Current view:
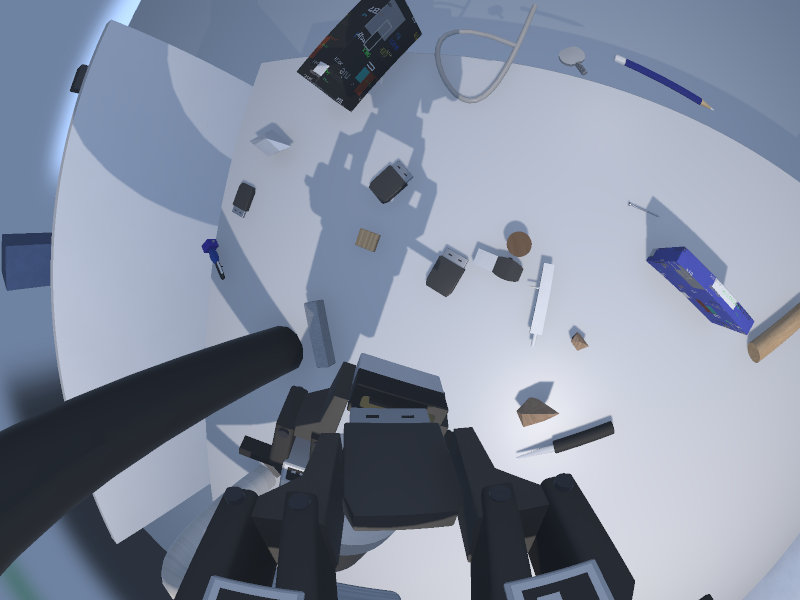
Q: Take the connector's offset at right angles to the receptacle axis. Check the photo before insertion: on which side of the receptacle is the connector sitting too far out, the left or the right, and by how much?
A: The left, 3.3 mm
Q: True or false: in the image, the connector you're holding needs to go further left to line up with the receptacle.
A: False
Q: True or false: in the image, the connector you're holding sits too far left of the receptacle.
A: True
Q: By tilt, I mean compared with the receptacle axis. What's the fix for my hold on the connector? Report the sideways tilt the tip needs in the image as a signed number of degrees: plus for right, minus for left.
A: 5°
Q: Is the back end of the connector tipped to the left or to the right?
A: right
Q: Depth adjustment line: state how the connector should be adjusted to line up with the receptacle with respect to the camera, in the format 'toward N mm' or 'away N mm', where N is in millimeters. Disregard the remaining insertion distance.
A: away 0.7 mm
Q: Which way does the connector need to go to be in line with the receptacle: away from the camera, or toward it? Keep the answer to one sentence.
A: It needs to go away from the camera.
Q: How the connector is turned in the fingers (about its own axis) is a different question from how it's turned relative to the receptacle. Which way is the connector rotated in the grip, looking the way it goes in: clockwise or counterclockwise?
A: clockwise
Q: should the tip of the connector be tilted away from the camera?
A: yes
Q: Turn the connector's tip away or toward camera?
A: away
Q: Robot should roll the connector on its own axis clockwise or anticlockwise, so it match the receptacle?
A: clockwise
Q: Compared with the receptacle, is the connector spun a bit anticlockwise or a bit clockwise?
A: anticlockwise
